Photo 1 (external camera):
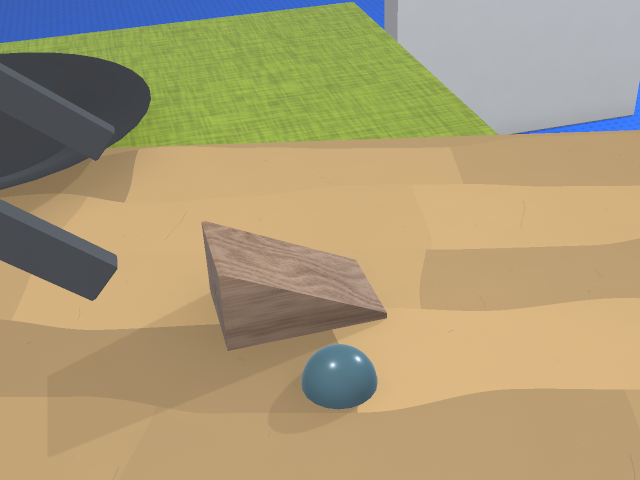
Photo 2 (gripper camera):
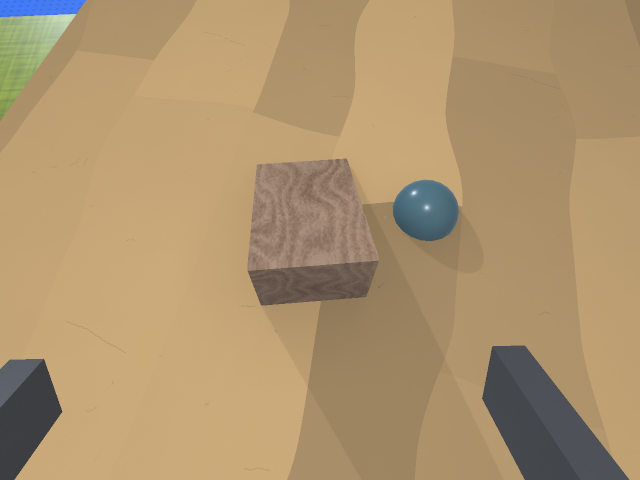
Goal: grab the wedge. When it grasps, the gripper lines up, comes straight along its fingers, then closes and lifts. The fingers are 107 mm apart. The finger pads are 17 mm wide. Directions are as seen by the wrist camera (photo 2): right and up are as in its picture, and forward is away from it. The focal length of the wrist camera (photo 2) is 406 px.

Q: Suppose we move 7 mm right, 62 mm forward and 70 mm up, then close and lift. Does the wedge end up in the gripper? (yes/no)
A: no

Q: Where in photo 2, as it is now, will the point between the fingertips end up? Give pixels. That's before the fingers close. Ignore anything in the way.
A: (307, 152)

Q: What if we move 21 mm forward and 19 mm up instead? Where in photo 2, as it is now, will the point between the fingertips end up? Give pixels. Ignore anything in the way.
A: (281, 289)

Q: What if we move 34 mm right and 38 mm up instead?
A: (411, 223)

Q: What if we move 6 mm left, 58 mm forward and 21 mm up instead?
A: (274, 274)
